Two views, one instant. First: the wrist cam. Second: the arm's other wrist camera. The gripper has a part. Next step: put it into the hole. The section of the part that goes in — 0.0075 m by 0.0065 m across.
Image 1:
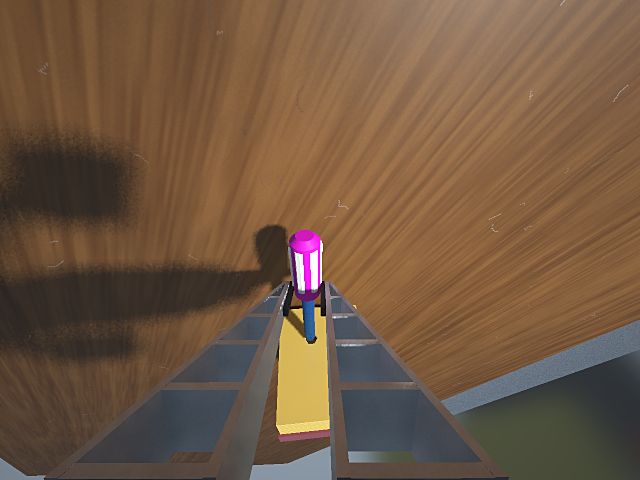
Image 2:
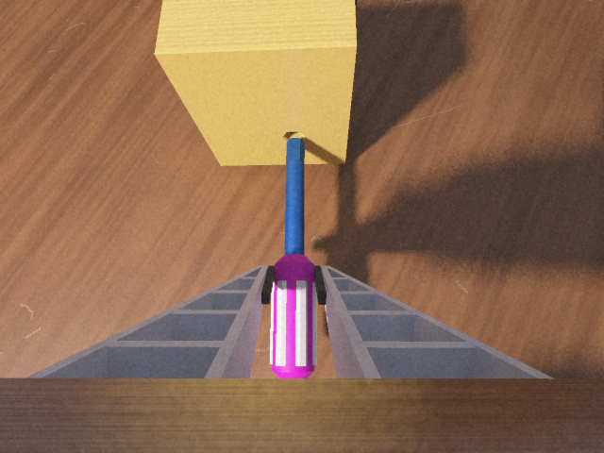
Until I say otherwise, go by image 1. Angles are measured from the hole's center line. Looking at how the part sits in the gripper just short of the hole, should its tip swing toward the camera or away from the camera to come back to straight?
Its tip should swing 2° away from the camera.
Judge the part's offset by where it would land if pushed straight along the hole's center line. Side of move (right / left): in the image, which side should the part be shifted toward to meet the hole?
Right
